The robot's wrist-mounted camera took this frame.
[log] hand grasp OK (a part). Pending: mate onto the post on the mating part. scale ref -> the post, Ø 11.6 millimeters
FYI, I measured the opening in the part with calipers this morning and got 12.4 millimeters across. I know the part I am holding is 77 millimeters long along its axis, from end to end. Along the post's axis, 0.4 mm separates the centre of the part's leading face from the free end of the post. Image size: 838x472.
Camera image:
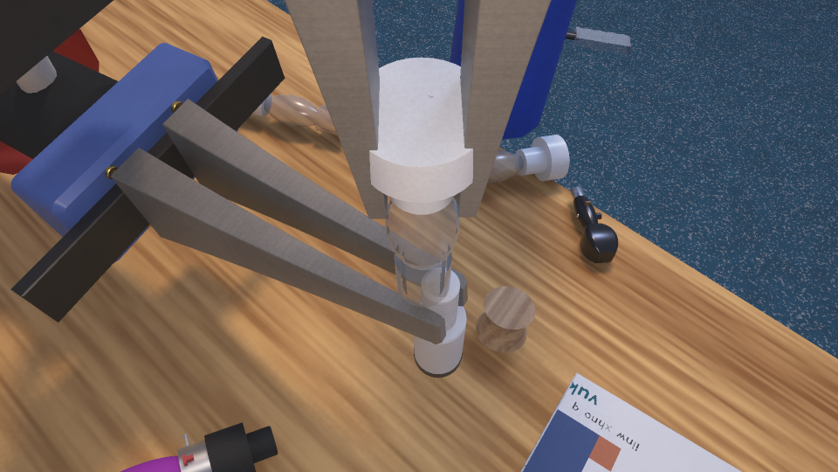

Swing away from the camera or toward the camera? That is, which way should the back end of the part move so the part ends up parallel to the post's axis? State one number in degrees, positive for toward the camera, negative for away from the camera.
0
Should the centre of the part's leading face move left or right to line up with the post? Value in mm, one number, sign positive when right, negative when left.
5
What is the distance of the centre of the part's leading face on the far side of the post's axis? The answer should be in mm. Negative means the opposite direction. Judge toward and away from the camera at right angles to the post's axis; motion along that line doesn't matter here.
0
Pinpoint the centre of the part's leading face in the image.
x=423, y=282
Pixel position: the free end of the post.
x=440, y=283
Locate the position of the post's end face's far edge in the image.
x=440, y=269
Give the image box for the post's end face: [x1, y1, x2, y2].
[425, 269, 455, 297]
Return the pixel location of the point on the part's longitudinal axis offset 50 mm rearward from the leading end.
x=421, y=188
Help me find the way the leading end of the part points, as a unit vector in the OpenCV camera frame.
[0.01, 0.49, 0.87]
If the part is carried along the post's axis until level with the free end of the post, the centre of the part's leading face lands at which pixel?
x=423, y=283
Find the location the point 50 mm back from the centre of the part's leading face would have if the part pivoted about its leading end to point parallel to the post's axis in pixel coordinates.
x=421, y=188
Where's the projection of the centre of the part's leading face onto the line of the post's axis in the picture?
x=440, y=282
